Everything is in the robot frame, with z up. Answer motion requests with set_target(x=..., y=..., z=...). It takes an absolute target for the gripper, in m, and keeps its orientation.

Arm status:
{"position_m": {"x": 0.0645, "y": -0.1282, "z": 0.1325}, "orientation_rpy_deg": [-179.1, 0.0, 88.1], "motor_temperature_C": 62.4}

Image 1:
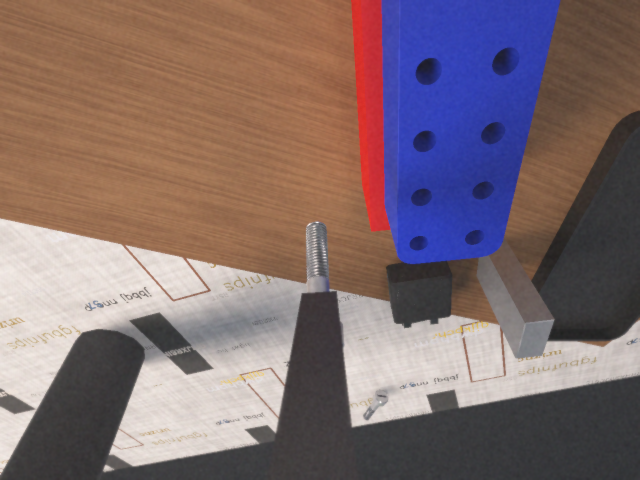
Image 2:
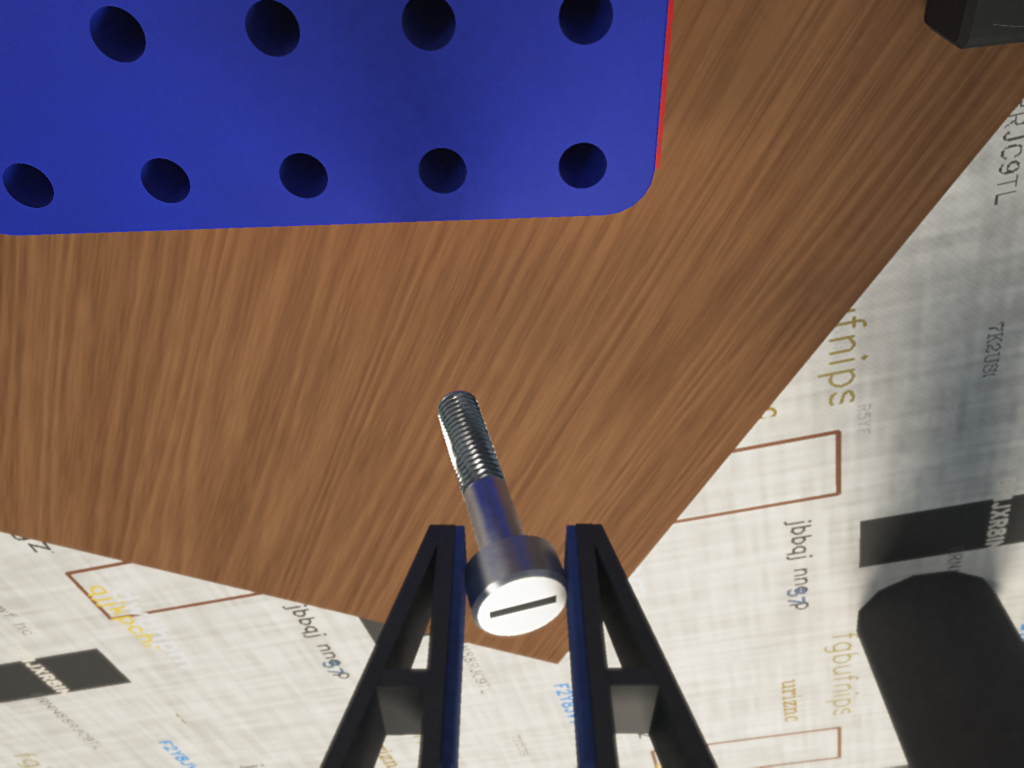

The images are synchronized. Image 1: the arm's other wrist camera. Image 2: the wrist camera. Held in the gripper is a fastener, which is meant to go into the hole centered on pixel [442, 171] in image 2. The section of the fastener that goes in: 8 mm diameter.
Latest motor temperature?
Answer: 62.4 C
